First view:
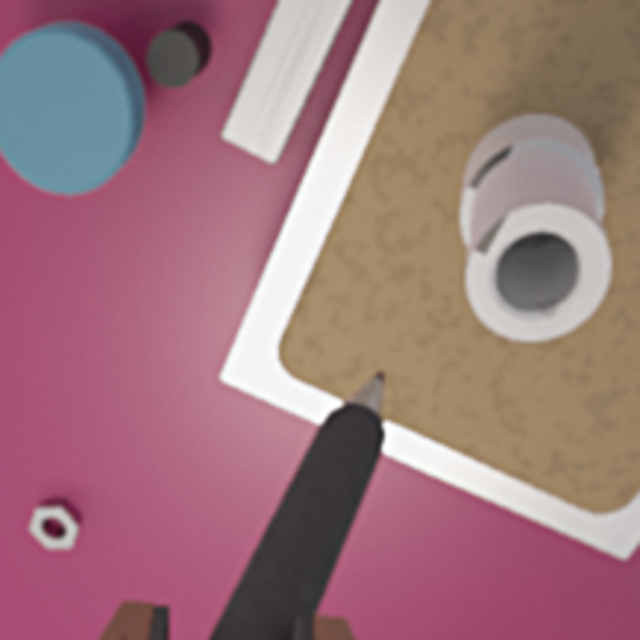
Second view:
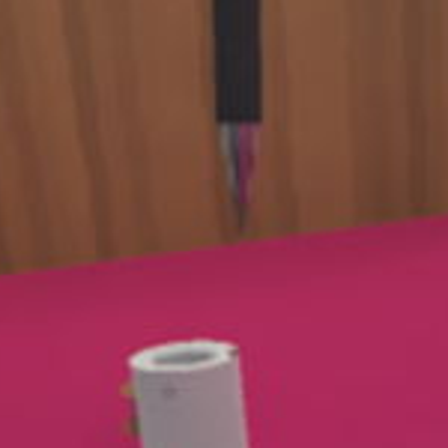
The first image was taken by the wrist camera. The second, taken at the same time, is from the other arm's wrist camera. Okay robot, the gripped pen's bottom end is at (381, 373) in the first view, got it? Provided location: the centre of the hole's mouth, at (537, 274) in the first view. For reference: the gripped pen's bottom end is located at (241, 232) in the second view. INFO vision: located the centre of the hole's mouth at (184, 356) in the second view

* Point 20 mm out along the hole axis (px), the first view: (541, 313)
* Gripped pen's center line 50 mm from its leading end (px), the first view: (313, 519)
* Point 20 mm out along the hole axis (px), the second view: (172, 266)
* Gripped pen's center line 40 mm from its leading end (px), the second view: (237, 43)
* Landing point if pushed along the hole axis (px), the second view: (250, 327)
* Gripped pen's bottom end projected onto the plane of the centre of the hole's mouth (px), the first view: (390, 327)
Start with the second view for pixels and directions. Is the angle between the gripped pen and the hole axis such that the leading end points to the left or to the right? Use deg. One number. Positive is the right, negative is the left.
-5
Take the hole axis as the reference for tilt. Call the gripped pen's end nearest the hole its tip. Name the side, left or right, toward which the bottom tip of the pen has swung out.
left
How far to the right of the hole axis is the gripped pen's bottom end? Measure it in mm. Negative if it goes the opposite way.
16.6
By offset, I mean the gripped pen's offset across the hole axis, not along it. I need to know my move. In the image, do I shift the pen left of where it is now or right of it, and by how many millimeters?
Left of it, 16.6 mm
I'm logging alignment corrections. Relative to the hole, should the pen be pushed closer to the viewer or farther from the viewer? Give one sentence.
It should be pushed closer to the viewer.
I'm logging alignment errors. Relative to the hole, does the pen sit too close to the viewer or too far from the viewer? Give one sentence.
It sits too far from the viewer.
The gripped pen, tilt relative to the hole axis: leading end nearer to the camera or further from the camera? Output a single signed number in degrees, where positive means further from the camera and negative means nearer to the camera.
-4
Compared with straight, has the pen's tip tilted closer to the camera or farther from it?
Closer to the camera.
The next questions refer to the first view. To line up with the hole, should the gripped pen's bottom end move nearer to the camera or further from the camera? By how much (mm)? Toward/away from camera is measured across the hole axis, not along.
Nearer, 9.8 mm
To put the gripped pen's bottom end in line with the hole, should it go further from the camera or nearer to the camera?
Nearer
